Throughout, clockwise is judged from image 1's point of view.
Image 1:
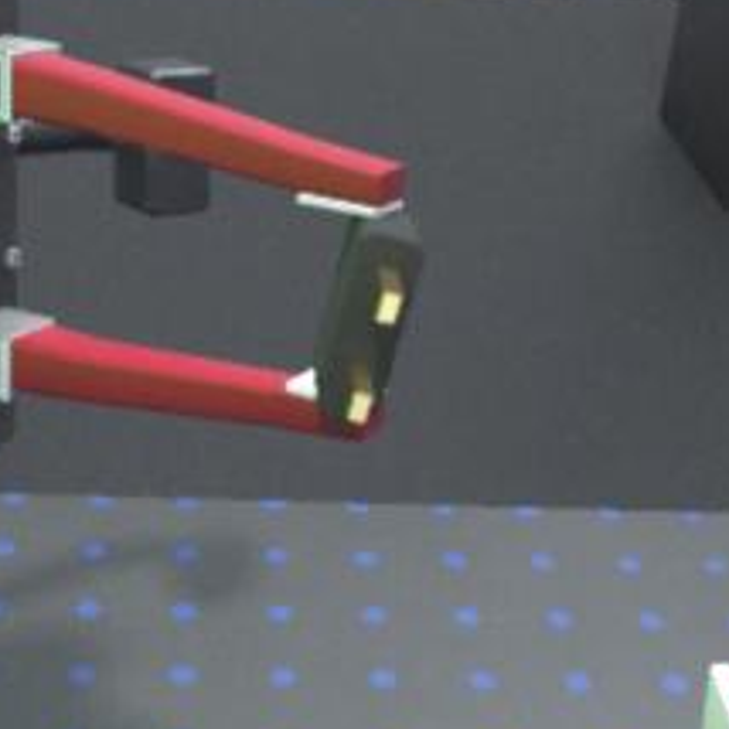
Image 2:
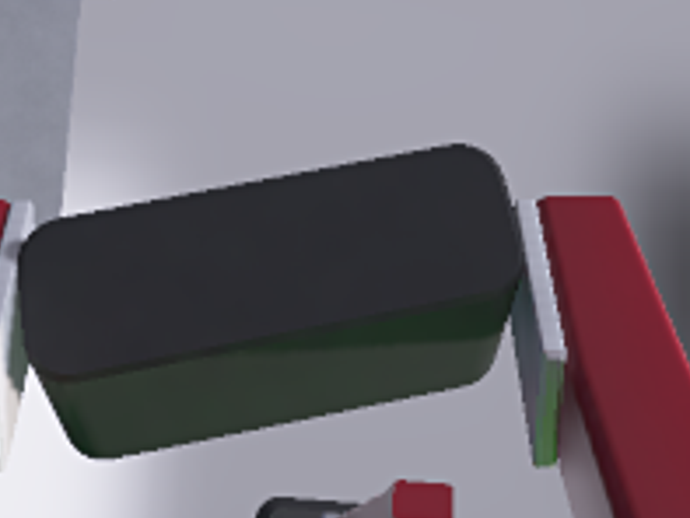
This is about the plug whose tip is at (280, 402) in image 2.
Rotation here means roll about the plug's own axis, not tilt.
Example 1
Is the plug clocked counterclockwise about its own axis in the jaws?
No
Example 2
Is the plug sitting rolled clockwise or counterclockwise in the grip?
Clockwise
